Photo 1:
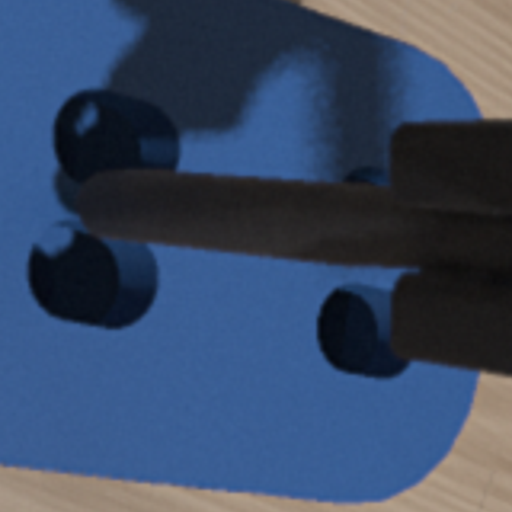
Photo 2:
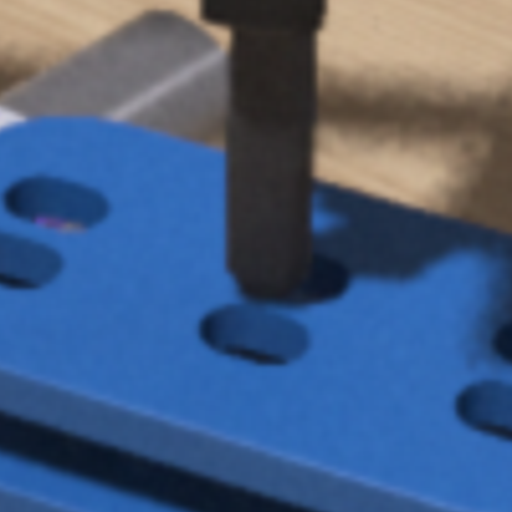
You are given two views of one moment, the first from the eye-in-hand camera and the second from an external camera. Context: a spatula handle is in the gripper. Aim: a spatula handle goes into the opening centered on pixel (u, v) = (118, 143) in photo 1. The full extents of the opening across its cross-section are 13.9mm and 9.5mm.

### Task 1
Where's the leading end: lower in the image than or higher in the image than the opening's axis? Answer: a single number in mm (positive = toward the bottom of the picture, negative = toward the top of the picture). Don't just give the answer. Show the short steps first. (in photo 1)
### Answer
Leading end at [105, 201], opening at [118, 143]
Gap along the axis ≈ 1.8 mm
Pushed straight in, it lands at [94, 202]
Its miss has a component of 55.7 px toward the bottom of the picture
Scale that way ≈ 10.63 px/mm
Offset = 55.7 / 10.63 = 5.2 mm
So: 5.2

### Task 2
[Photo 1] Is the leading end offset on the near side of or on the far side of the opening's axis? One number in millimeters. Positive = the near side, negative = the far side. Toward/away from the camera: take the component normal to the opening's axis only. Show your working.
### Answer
Photo 1: leading end at [105, 201], opening at [118, 143]
Photo 2: leading end at [267, 287], opening at [296, 274]
Let g be the gap along the axis, d the offset away from photo 1's camera, and s the offset downward in photo 1
s ≈ 5.2 mm
In photo 1 it looks -1.8 mm out along the axis: 0.53 g + 0.85 d - 0.02 s = -1.8
In photo 2 it looks -1.7 mm out along the axis: 0.77 g - 0.05 d - 0.63 s = -1.7
Solving: g = 1.8 mm, d = -3.1 mm
So: 3.1

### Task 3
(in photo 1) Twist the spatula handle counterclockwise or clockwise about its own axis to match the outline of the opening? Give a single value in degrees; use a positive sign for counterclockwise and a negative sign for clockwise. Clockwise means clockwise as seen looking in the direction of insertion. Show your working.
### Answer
Across its leading end, its midline runs from [104, 181] to [105, 220]
Matched to the opening, that would run from [109, 182] to [100, 220]
So it's rolled about 15° counterclockwise
So: -15

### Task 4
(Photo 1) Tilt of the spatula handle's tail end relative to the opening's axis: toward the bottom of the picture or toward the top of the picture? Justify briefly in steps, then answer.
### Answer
Leading end at [105, 201]
50 mm back along its center line: [473, 235]
If it were straight, that would be at [465, 170]
The difference has a component of 66.1 px toward the bottom of the picture
At about 13.45 px/mm, that's 66.1 / 13.45 = 4.9 mm
Its tail end leans asin(4.9 / 50) = 6° that way, so its leading end points toward the top of the picture
So: down
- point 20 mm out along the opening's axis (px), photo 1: [242, 128]
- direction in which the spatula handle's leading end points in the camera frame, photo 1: [-0.73, -0.02, 0.68]
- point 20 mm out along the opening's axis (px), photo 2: [301, 145]
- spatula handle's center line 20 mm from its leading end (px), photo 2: [270, 168]
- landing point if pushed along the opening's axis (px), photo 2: [266, 299]
